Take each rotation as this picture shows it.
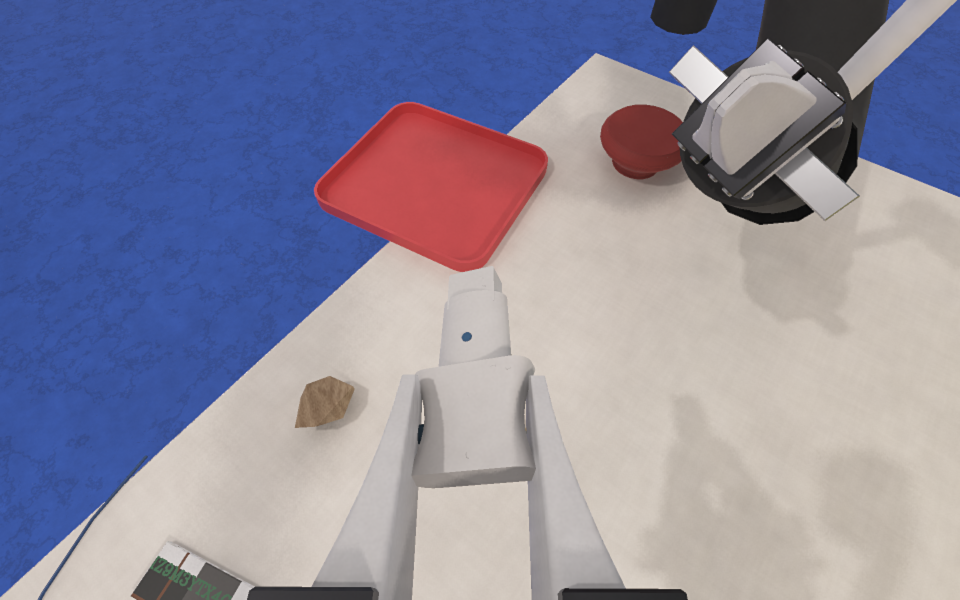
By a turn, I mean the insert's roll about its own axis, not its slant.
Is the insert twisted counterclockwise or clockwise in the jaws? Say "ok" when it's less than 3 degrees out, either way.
Counterclockwise
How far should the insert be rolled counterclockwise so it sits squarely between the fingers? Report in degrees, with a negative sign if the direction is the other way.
-19
